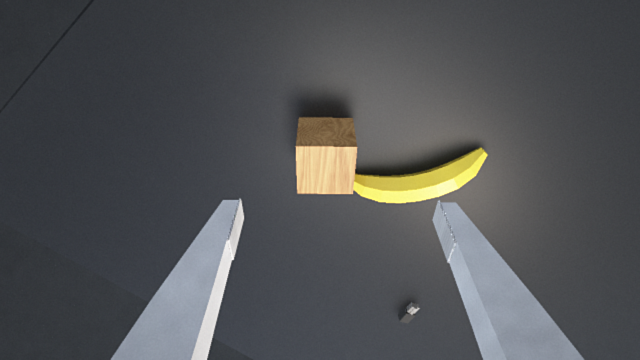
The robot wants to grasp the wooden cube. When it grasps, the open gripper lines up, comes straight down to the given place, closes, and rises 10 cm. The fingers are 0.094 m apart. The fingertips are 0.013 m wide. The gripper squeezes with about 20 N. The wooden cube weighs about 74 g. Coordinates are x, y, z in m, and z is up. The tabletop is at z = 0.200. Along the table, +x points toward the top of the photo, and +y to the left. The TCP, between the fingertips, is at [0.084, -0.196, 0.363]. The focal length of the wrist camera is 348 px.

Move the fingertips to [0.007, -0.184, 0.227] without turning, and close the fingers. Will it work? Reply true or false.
true

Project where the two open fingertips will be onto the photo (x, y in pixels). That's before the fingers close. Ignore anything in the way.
[267, 170] and [368, 171]

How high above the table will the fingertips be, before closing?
0.027 m

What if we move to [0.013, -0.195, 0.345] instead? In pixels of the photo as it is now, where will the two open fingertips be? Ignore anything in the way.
[261, 269] and [405, 270]

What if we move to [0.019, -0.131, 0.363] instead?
[149, 287] and [305, 289]

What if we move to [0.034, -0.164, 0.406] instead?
[172, 346] and [369, 348]

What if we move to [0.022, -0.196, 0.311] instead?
[267, 222] and [398, 224]

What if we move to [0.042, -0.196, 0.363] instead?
[252, 263] and [420, 265]

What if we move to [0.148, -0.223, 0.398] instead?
[284, 125] and [602, 129]

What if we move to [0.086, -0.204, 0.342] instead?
[264, 177] and [440, 179]
